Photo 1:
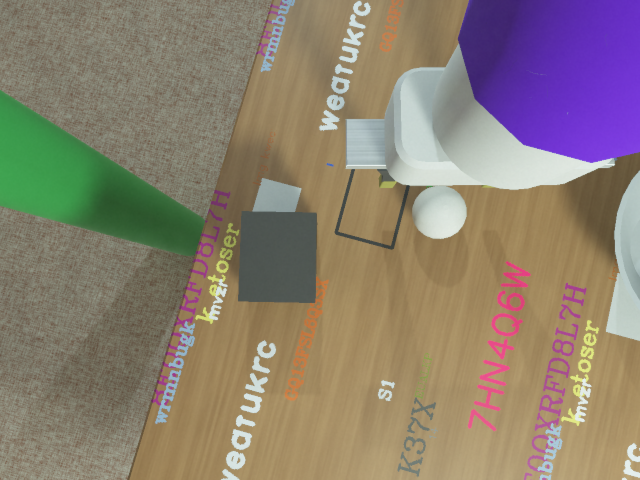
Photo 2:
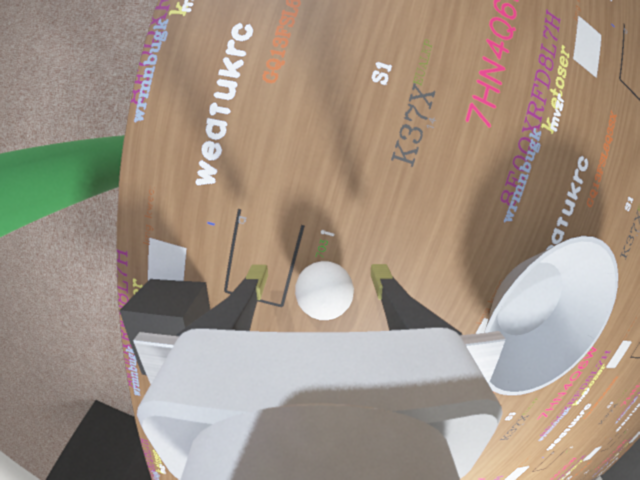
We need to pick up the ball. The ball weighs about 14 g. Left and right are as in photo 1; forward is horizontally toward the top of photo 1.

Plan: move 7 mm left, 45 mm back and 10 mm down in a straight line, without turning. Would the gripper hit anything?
No.
